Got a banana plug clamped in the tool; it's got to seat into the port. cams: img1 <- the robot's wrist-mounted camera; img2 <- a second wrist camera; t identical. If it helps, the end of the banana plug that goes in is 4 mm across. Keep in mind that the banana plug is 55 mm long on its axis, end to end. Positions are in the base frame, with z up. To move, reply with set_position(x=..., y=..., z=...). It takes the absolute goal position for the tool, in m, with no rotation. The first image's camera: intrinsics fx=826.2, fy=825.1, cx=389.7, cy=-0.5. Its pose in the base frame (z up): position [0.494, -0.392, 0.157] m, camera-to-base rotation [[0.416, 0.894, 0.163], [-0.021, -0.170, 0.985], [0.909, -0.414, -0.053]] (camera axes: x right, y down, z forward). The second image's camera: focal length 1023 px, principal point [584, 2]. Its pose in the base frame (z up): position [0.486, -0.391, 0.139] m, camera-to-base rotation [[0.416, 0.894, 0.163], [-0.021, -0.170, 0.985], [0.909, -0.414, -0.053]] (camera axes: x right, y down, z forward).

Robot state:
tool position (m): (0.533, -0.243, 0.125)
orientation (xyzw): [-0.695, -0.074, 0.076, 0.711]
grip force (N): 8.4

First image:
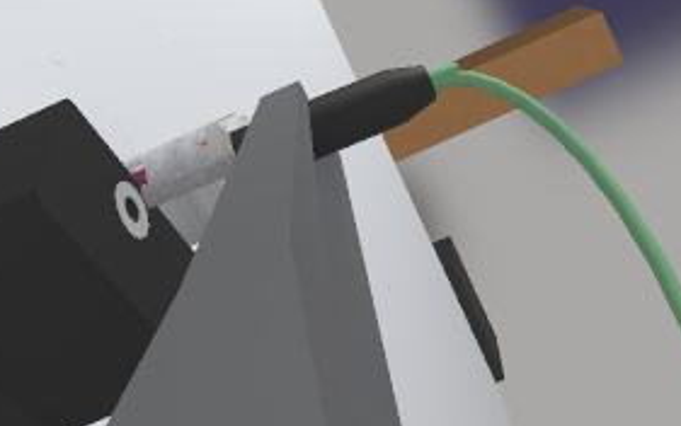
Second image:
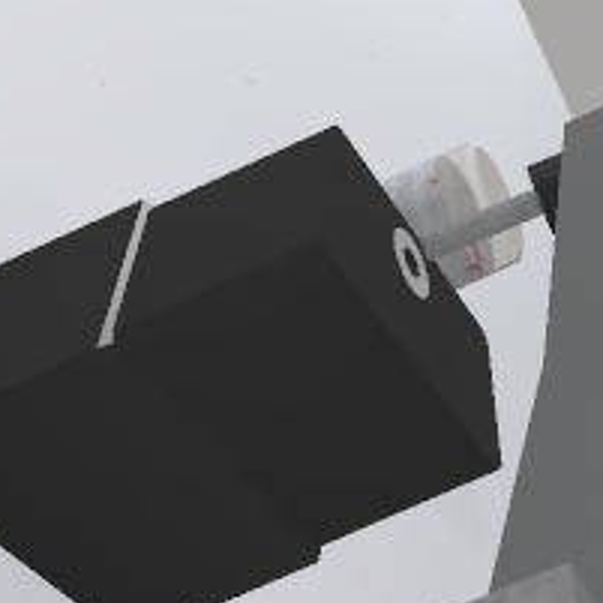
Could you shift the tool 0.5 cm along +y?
set_position(x=0.533, y=-0.238, z=0.125)

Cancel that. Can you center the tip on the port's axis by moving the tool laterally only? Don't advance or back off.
set_position(x=0.533, y=-0.245, z=0.125)
